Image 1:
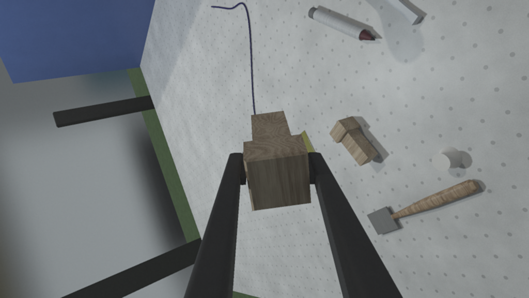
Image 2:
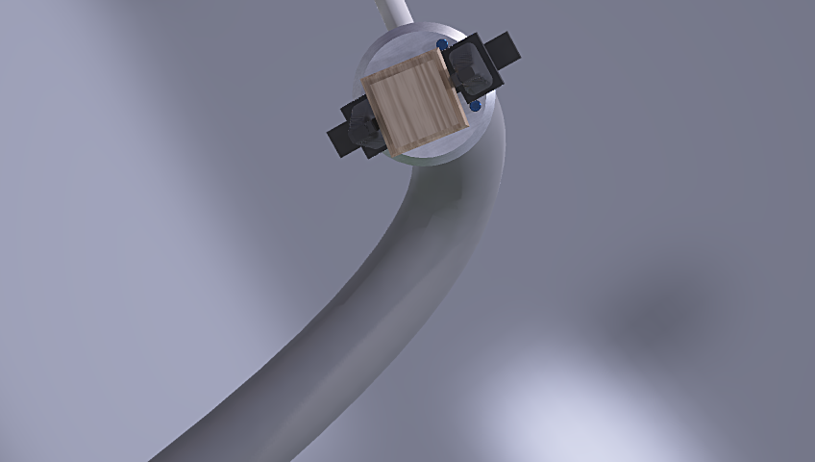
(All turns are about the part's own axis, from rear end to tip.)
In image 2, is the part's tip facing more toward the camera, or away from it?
Toward
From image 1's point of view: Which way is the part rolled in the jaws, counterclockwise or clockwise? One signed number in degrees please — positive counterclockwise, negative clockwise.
7.1
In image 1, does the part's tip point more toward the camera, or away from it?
Away
